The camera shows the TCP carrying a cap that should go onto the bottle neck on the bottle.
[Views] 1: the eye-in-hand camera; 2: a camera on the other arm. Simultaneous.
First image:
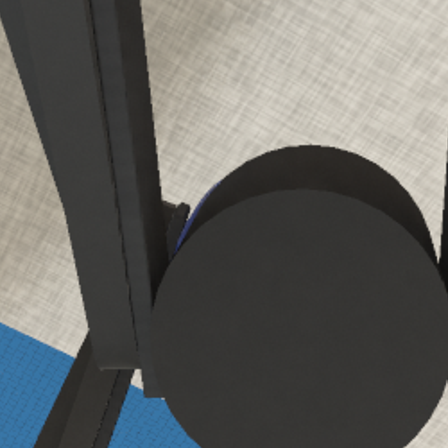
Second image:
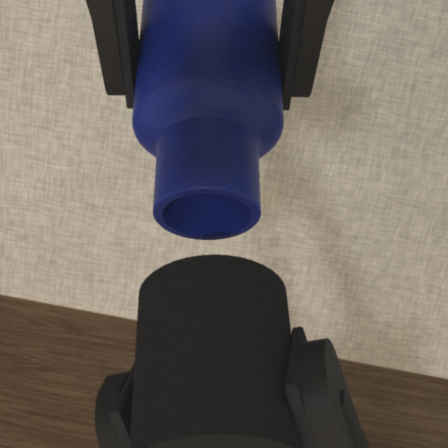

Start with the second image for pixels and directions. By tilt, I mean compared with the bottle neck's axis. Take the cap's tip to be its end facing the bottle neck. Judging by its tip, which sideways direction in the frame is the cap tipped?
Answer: Left
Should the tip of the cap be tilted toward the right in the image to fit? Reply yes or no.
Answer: yes
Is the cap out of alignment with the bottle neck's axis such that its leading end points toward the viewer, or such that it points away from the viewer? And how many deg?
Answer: 9° away
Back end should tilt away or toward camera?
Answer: away
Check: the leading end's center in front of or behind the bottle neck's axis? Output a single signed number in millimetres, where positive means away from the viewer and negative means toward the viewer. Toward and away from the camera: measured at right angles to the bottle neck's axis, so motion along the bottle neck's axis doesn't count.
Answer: 3
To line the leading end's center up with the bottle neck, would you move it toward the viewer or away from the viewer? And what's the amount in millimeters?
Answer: 3 mm toward
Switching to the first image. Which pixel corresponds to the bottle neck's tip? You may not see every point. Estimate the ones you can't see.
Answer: x=300, y=297
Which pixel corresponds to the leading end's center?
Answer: x=309, y=273
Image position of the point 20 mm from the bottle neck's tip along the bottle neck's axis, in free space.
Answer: x=312, y=314
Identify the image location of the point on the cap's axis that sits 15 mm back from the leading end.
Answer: x=305, y=309
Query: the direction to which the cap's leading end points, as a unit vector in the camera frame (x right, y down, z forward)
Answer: [0.05, -0.37, 0.93]
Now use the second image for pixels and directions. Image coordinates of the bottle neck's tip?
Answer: x=206, y=216
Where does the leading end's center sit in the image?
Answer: x=212, y=295
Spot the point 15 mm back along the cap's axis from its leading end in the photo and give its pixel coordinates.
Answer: x=214, y=384
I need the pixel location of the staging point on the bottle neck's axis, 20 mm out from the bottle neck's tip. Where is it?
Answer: x=205, y=330
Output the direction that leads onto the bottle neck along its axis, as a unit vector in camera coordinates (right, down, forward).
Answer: [0.02, -0.83, 0.55]
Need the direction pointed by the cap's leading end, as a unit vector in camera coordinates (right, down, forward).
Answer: [-0.01, -0.73, 0.68]
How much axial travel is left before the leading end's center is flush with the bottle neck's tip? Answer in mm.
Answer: 13 mm
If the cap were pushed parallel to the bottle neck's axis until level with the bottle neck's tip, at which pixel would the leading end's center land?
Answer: x=212, y=225
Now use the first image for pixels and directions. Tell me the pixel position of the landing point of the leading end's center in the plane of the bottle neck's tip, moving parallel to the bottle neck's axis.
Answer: x=301, y=264
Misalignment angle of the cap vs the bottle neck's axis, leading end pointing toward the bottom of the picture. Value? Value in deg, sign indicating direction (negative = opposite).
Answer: -8
